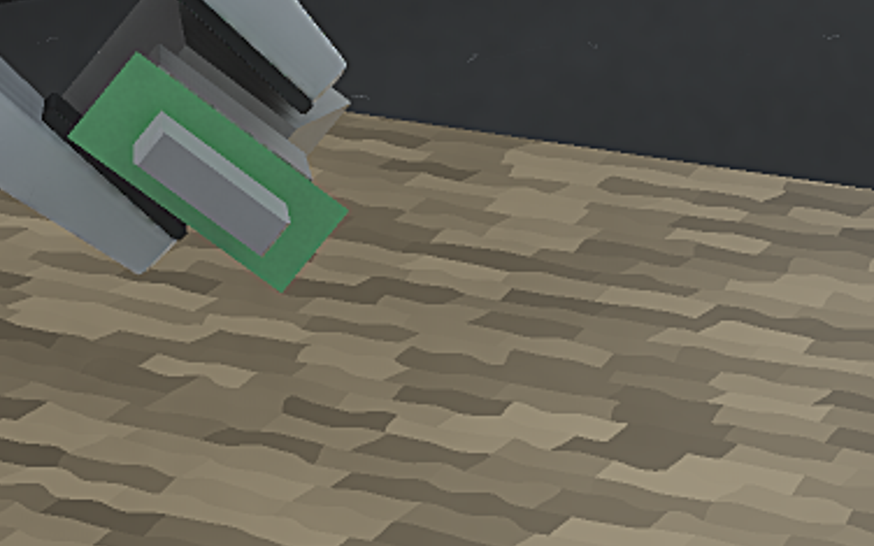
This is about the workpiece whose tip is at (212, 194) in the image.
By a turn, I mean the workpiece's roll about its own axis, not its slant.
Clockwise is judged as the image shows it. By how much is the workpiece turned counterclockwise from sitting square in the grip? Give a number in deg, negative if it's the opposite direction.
6
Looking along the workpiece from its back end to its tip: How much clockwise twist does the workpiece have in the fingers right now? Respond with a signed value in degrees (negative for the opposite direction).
6
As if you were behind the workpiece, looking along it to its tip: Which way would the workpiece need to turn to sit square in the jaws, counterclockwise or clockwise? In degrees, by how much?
6° counterclockwise
